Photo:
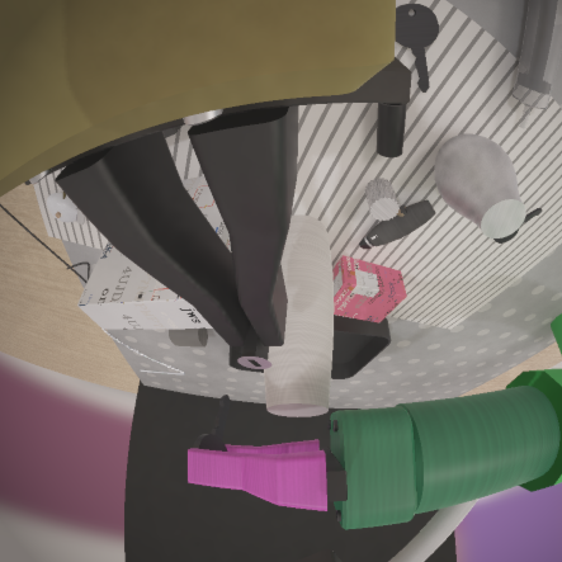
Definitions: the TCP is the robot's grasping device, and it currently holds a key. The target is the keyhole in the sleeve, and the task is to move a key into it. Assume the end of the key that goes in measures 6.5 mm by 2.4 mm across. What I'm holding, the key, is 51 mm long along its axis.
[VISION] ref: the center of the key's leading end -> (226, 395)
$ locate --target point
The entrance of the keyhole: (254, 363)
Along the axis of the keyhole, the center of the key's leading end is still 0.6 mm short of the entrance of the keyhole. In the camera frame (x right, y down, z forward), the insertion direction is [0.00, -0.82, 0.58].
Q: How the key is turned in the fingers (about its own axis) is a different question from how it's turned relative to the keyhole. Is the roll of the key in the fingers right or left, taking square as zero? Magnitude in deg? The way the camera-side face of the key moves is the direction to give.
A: Can't tell exactly from this view: probably between 60 degrees left and 13 degrees left. I'd look again from closer, or from another side.
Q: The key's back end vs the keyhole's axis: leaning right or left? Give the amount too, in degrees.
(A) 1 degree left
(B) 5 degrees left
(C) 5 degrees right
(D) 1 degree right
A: B
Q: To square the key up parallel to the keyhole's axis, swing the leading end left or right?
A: left
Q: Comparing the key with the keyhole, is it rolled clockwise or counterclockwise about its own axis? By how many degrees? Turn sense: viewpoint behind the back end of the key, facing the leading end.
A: Unclear from this view: somewhere between 26 degrees clockwise and 22 degrees counterclockwise. I'd look again from closer, or from another side.
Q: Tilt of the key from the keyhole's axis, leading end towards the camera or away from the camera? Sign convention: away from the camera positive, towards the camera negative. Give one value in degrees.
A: 21
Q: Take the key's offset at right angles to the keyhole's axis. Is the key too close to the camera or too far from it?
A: Too far
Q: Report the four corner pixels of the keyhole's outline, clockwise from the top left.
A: (247, 359), (253, 359), (262, 366), (255, 366)
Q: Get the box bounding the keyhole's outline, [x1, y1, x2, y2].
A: [247, 359, 262, 366]
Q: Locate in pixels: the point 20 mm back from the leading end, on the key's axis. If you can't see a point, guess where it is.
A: (218, 428)
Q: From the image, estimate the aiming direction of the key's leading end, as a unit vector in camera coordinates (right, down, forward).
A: [-0.04, -0.55, 0.83]
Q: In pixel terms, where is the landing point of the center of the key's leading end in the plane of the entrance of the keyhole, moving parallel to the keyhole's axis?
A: (226, 394)
